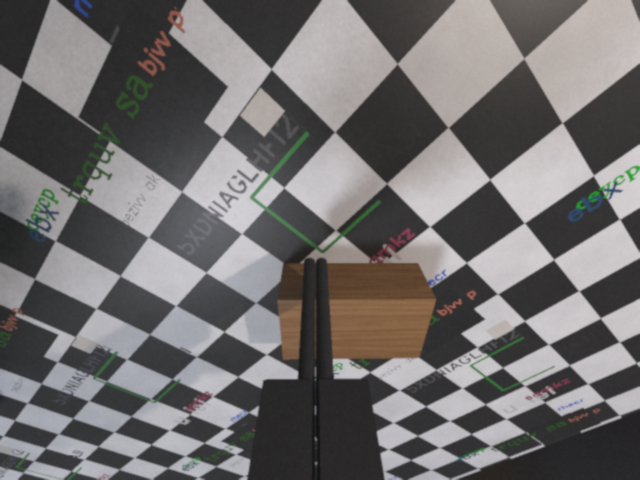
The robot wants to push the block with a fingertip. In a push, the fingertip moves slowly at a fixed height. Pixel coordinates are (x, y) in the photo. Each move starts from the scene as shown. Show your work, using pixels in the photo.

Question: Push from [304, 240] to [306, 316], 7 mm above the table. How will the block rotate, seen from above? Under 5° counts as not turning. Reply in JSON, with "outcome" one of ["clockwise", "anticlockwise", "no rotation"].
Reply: Center of mass: [351, 310]
Looking along the push, its line passes 31 mm right of the center of mass.
Pushing on the right turns it counterclockwise.
Answer: {"outcome": "anticlockwise"}

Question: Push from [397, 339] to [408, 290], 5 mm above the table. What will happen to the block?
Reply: Center of mass: [351, 310]
Looking along the push, its line passes 41 mm right of the center of mass.
Pushing on the right turns it counterclockwise.
Answer: It slides, and turns counterclockwise by about 35° (seen from above).
